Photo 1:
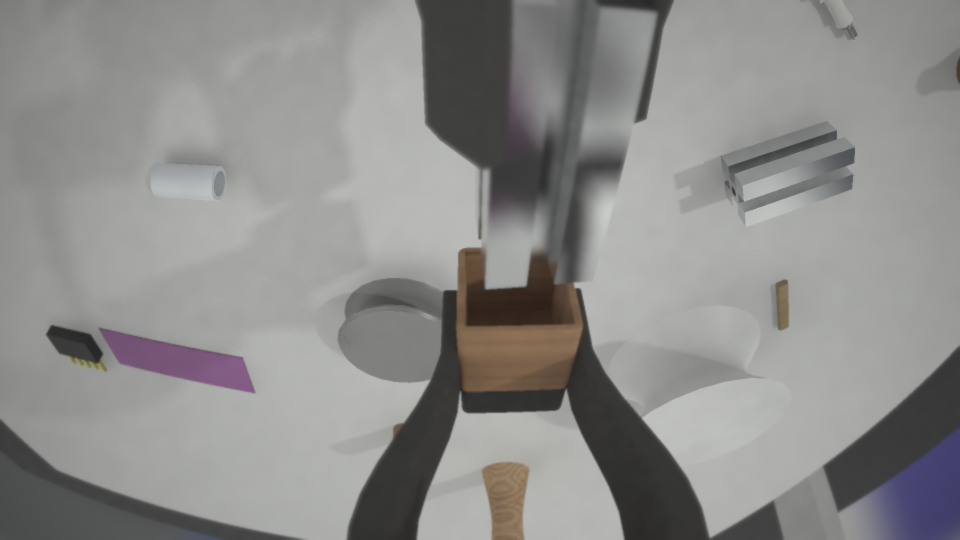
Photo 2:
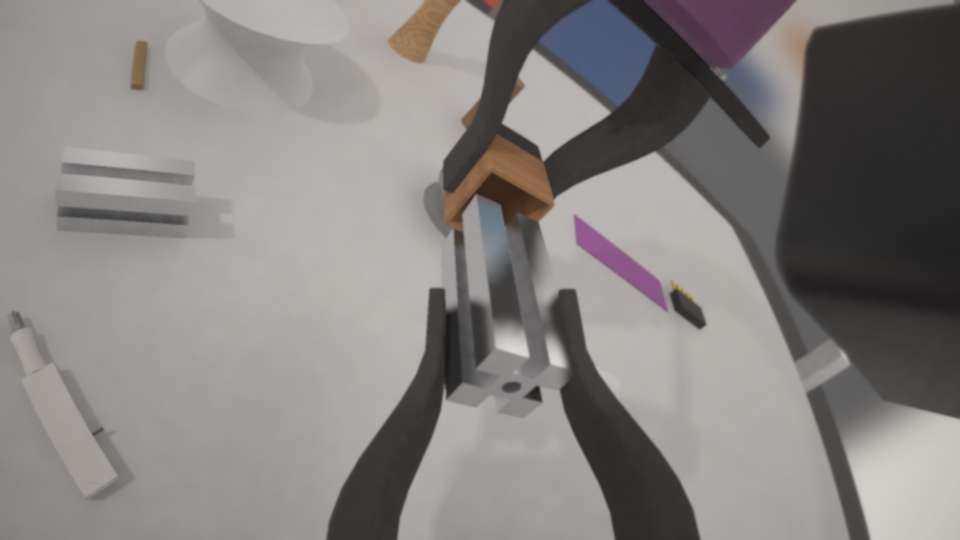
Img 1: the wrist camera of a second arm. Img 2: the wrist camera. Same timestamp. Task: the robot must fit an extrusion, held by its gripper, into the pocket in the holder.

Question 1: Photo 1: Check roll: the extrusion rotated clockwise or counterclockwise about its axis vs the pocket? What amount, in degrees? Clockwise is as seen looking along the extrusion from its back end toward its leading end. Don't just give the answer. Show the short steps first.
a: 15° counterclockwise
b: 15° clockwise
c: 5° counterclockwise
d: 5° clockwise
Across its leading end, its midline runs from [479, 249] to [579, 243]
Matched to the pocket, that would run from [479, 246] to [580, 246]
So it's rolled about 5° counterclockwise
Answer: c
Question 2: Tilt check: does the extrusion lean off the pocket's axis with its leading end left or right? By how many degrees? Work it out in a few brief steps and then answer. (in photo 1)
Leading end at [530, 246]
30 mm back along its center line: [546, 109]
If it were straight, that would be at [542, 104]
The difference has a component of 4.1 px right
At about 6.42 px/mm, that's 4.1 / 6.42 = 0.6 mm
Its back end leans asin(0.6 / 30) = 1° that way, so its leading end points left
Answer: left, 1°
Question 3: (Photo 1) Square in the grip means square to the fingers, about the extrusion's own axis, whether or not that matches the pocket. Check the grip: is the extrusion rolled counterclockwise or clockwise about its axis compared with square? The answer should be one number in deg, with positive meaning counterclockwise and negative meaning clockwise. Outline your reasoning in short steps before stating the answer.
Across its leading end, its midline runs from [479, 249] to [579, 243]
Square in the fingers, that would run from [488, 267] to [568, 227]
So it's rolled about 29° clockwise
Answer: -29
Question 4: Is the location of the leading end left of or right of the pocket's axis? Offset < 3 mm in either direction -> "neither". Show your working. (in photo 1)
Leading end at [530, 246], pocket at [516, 285]
Gap along the axis ≈ 8.4 mm
Pushed straight in, it lands at [527, 276]
Its miss has a component of 10.2 px right
Scale that way ≈ 4.87 px/mm
Offset = 10.2 / 4.87 = 2.1 mm
Answer: neither
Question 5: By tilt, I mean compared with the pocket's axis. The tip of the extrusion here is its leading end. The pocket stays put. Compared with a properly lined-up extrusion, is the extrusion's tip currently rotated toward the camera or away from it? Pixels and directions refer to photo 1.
The tip is rotated 3° away from the camera.
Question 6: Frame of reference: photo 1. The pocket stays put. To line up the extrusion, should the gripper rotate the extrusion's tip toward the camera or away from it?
Rotate the tip 3° toward the camera.
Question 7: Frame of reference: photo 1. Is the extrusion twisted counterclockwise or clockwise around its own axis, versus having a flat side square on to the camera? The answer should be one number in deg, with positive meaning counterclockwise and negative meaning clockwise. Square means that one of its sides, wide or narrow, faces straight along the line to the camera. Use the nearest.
+15
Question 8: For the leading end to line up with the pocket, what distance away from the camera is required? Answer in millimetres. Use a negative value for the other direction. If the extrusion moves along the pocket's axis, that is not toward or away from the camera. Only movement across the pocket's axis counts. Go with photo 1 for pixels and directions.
-2.9
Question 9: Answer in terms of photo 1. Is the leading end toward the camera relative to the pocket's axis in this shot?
no
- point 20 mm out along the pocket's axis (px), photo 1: [522, 206]
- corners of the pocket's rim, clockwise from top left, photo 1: [465, 251], [560, 250], [575, 324], [464, 326]
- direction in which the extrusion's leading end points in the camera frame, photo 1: [-0.01, 0.67, 0.74]
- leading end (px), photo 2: [489, 234]
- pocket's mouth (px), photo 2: [499, 213]
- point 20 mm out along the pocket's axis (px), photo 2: [505, 262]
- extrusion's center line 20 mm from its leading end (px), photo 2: [496, 285]
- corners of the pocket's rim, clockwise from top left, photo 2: [491, 171], [549, 205], [506, 249], [449, 221]
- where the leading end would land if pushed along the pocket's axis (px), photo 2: [487, 215]
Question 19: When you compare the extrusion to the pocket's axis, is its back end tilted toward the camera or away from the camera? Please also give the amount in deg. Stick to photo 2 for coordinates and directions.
toward, 3°
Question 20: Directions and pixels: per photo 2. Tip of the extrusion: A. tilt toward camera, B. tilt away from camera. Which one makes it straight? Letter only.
A
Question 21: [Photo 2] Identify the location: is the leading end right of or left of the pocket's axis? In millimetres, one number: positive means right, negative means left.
-3.5
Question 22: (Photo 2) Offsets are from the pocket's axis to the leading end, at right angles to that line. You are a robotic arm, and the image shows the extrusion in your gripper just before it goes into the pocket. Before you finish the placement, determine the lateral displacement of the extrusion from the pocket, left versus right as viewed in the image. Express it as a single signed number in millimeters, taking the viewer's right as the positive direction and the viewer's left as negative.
-3.5 mm
